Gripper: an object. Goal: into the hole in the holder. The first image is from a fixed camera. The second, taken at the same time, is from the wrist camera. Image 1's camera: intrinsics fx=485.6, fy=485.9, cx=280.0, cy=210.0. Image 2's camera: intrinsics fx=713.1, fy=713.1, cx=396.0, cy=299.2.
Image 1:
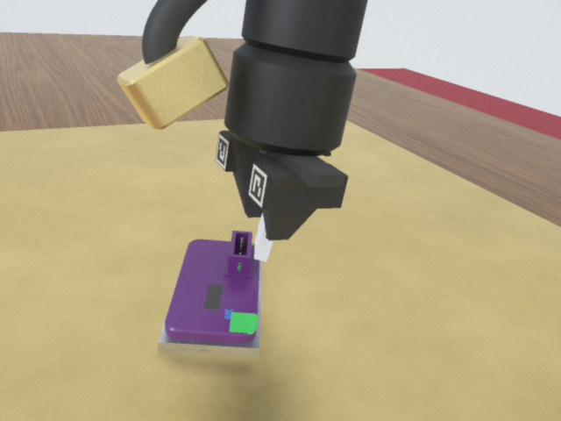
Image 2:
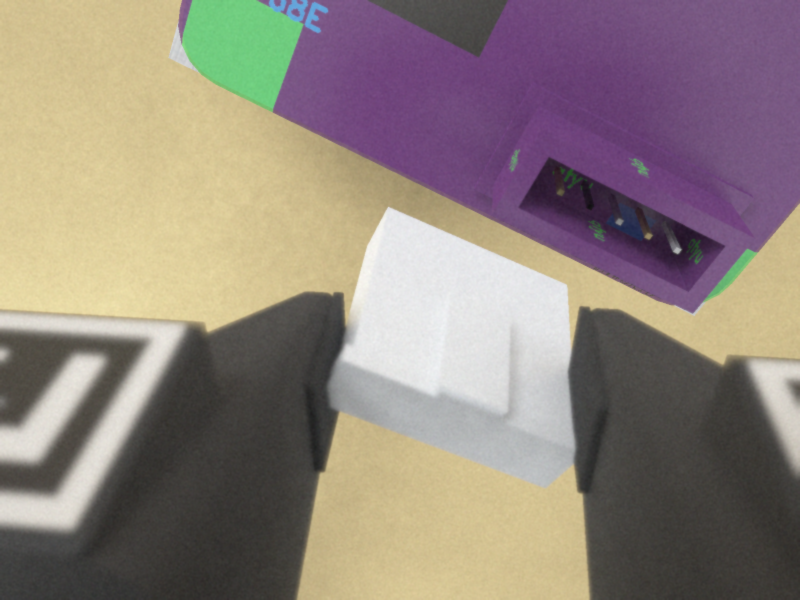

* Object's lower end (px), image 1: (260, 250)
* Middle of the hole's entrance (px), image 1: (241, 243)
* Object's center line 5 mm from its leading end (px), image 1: (263, 242)
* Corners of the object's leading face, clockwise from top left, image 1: (255, 239), (266, 242), (266, 262), (254, 259)
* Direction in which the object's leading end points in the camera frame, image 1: [-0.29, 0.89, 0.34]
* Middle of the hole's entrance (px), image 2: (621, 226)
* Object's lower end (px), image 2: (467, 264)
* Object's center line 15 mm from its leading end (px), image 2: (458, 353)
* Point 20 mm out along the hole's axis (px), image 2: (646, 308)
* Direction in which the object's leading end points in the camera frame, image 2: [0.14, -0.67, 0.73]
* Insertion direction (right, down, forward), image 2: [0.14, -0.50, 0.86]
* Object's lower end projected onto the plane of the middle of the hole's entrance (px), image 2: (469, 244)
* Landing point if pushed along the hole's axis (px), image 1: (259, 259)
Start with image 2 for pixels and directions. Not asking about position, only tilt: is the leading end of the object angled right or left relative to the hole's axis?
Right
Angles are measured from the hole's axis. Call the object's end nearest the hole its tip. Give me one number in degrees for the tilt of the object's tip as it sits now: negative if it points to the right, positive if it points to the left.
-2.1°
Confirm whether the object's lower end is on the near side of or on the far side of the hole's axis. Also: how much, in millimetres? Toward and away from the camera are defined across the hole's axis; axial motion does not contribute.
0.4 mm to the far side
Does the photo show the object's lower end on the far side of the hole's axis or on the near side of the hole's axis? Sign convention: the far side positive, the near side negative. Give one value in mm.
0.4
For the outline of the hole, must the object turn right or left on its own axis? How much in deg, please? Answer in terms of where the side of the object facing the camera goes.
0.5° left
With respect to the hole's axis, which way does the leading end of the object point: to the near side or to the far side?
Near side
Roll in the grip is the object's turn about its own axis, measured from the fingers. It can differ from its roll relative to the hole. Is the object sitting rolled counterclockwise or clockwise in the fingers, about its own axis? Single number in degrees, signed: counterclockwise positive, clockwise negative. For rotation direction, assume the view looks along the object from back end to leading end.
-24.3
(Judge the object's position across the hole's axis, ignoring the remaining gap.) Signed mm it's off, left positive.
18.9 mm
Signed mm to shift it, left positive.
-18.9 mm
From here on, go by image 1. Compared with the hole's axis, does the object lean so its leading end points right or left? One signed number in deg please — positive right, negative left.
-11.5
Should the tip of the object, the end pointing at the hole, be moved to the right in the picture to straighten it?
Yes
